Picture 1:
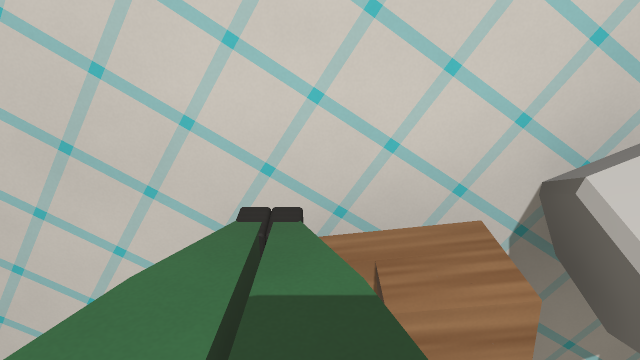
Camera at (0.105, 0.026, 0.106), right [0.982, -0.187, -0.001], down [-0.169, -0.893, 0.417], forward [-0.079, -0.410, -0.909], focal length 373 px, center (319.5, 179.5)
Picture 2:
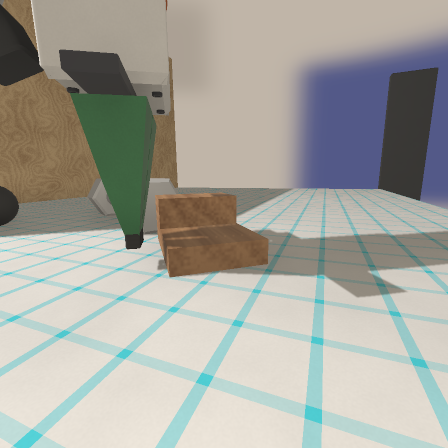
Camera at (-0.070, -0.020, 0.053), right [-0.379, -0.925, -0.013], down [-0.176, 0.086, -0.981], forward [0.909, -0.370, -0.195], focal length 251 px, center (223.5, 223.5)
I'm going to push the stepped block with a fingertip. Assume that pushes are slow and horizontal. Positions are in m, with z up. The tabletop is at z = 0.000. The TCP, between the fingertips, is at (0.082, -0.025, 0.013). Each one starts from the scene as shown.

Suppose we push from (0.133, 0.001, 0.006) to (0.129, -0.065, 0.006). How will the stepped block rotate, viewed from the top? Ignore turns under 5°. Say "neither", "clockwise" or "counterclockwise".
clockwise

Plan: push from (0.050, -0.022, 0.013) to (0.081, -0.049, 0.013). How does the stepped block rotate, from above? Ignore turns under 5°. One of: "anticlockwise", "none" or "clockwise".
anticlockwise

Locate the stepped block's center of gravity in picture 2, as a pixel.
(199, 226)

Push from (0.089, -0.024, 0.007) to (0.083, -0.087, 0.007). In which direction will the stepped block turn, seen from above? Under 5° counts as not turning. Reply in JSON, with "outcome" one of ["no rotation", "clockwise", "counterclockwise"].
{"outcome": "counterclockwise"}

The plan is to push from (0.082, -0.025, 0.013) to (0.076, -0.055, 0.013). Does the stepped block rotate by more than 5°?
Yes.

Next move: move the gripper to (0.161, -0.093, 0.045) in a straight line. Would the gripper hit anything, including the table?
Yes

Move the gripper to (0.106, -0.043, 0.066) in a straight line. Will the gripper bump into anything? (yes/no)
no

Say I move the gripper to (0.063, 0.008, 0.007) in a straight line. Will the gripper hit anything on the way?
No.

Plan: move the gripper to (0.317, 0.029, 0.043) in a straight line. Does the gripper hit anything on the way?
No
